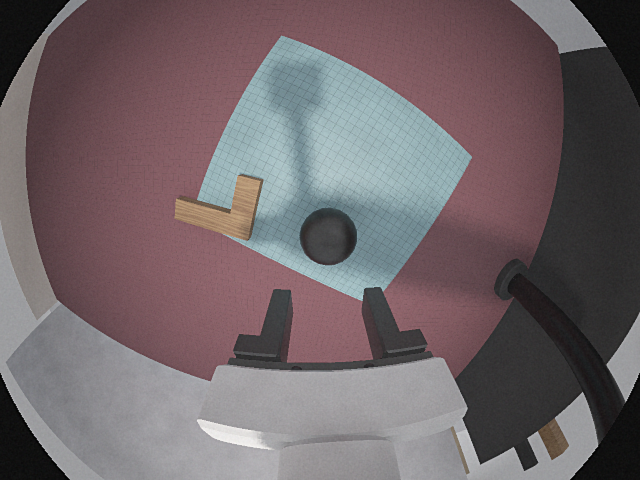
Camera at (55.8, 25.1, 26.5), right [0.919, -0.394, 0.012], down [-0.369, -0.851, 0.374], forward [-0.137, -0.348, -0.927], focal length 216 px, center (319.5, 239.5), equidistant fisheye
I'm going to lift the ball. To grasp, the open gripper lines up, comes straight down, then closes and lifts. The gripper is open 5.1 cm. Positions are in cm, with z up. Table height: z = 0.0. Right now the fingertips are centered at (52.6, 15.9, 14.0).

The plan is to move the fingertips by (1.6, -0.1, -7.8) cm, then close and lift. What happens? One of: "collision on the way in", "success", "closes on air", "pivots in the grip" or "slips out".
slips out

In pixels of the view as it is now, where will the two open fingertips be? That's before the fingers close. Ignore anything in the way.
(314, 250) and (362, 249)

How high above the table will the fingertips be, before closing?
6.2 cm

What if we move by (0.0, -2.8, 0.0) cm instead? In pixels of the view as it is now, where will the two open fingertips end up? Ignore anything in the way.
(308, 325) and (371, 323)

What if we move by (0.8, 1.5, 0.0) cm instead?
(292, 282) and (366, 280)
